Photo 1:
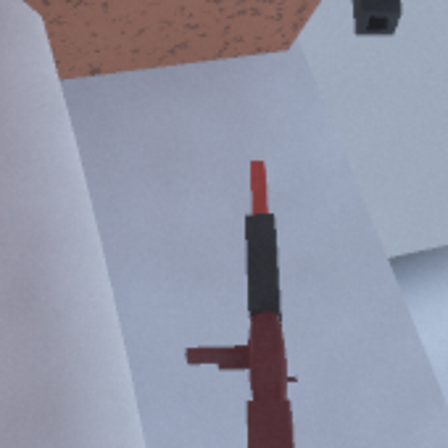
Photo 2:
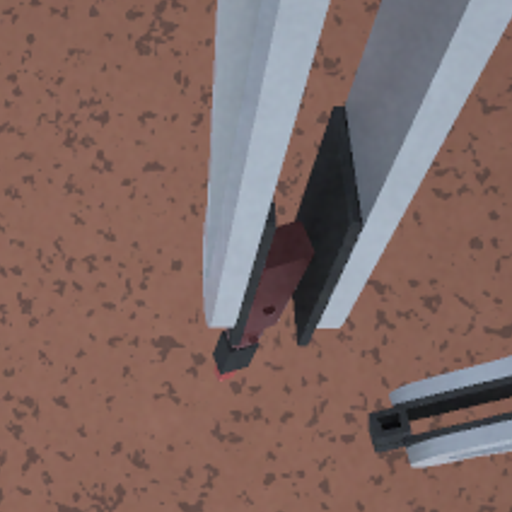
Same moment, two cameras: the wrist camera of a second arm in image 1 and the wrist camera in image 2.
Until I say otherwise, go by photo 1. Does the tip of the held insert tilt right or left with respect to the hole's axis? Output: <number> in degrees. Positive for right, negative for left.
-1.8
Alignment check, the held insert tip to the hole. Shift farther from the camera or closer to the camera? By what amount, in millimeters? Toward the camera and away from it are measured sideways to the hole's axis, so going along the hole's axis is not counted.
28.2 mm closer
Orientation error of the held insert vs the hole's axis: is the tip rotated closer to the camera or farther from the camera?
farther
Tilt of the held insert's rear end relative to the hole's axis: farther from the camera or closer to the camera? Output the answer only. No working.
closer
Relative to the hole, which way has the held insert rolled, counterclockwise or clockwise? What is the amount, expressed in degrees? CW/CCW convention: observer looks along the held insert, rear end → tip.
Unclear from this view: probably between 13.0° clockwise and 16.0° counterclockwise. I'd look again from closer, or from another side.
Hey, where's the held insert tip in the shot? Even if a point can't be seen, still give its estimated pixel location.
(258, 167)
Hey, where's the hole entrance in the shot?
(378, 24)
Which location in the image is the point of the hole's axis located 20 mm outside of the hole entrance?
(391, 159)
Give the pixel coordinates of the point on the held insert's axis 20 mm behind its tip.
(263, 282)
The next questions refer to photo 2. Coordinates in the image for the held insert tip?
(224, 374)
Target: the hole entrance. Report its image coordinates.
(389, 422)
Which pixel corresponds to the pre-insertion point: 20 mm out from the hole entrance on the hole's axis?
(391, 404)
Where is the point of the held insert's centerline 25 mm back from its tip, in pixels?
(239, 339)
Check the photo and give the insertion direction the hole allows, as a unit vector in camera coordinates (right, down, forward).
[0.29, 0.32, 0.90]
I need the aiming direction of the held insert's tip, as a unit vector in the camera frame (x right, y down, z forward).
[0.04, 0.37, 0.93]
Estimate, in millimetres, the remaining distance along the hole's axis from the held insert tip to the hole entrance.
10.8 mm
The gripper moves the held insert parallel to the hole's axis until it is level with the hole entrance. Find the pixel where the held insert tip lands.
(230, 384)
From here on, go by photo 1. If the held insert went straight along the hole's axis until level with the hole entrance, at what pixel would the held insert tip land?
(256, 104)
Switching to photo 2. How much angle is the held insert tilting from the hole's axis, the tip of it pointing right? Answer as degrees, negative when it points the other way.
-14.7
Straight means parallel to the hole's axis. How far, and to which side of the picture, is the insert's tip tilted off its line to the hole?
14.7° to the left
